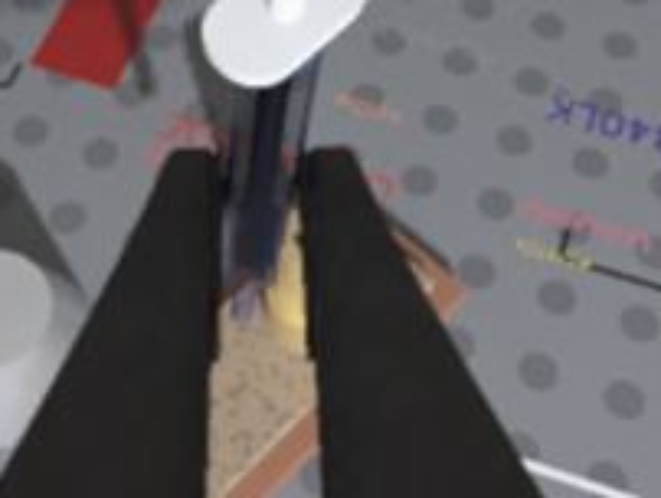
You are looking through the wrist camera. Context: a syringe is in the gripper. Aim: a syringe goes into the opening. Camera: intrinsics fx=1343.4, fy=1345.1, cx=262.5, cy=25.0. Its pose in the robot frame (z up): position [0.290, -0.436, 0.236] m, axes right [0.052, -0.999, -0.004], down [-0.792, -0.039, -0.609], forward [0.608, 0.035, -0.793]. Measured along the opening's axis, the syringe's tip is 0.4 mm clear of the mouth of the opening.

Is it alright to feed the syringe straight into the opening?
No. Tilt the syringe's tail end 3.7° left and 6.7° away from the camera, pivoting on its tip. Move the syringe 10.8 mm right and 13.9 mm away from the camera. Then push it straight in.

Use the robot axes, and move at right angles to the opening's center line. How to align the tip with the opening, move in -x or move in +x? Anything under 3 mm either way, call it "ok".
+x

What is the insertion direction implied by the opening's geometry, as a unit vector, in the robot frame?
[0.00, 0.00, -1.00]

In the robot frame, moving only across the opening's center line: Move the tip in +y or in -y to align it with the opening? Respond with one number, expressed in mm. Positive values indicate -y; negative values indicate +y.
10.2
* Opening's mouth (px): [309, 236]
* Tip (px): [242, 311]
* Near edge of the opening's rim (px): [310, 251]
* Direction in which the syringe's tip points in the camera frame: [-0.06, 0.51, 0.86]
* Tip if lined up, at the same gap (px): [309, 235]
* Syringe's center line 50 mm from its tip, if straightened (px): [236, 141]
